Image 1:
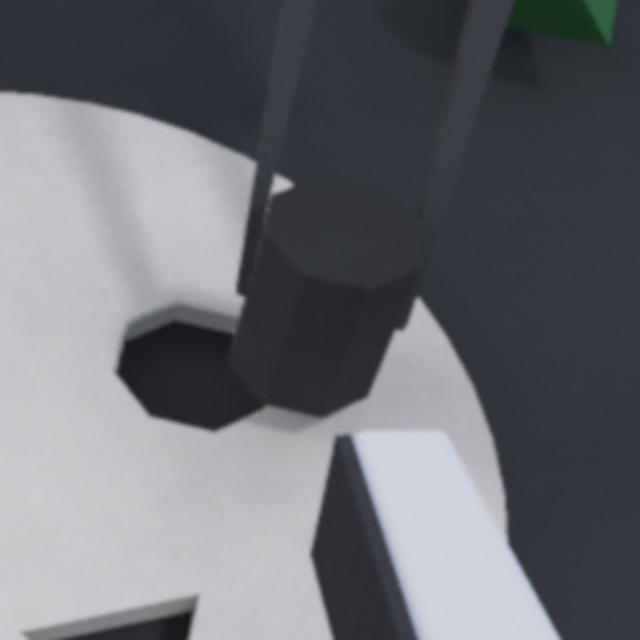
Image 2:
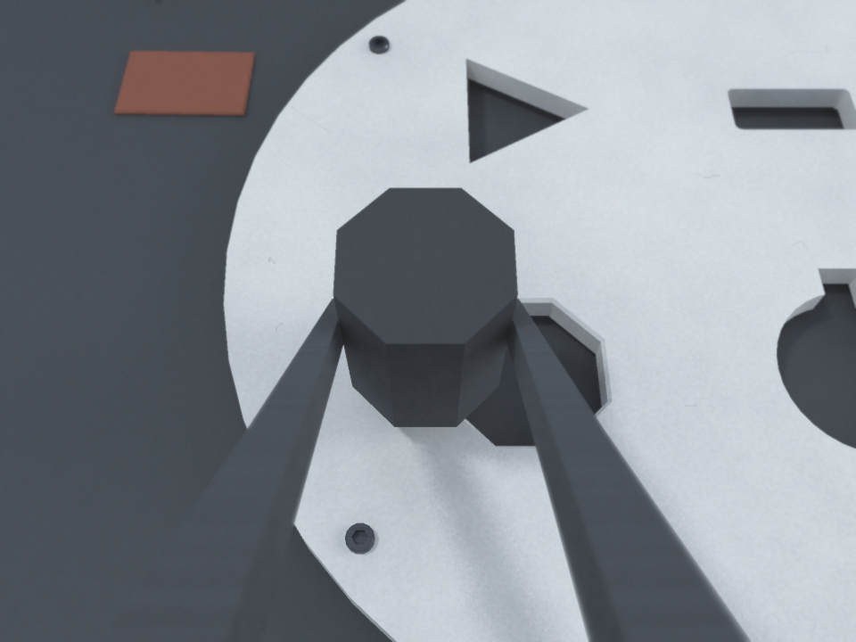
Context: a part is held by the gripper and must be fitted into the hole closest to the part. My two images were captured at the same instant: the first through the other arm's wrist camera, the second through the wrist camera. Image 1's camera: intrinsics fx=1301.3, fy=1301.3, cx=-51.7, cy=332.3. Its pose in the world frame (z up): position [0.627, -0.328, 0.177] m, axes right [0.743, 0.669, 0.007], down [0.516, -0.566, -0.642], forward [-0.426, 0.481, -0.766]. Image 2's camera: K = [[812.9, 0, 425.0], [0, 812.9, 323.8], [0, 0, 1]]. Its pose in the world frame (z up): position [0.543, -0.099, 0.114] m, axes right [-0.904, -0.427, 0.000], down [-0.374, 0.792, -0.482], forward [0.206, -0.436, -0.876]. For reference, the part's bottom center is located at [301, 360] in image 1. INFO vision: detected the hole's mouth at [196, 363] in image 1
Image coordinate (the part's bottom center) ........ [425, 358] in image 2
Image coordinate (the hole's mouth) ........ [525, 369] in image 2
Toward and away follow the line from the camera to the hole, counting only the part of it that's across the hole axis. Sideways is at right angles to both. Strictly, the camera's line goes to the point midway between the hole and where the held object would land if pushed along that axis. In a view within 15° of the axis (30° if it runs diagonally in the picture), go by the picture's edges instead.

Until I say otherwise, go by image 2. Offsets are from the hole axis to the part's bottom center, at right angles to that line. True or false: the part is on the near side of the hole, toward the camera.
True
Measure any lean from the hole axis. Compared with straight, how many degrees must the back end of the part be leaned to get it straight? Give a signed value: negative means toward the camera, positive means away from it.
+2°
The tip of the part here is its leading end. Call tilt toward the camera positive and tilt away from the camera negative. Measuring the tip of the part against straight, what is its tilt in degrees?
-2°
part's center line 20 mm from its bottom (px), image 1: [324, 290]
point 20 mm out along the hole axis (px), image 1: [212, 298]
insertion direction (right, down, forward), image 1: [-0.01, 0.64, 0.77]
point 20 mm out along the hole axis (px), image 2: [537, 320]
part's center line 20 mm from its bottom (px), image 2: [425, 309]
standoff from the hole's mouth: 6.9 mm
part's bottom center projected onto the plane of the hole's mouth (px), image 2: [425, 374]
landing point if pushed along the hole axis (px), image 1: [293, 381]
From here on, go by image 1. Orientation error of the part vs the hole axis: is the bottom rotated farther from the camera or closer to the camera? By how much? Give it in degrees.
2° closer
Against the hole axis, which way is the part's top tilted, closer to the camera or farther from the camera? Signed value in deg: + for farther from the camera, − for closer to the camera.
2
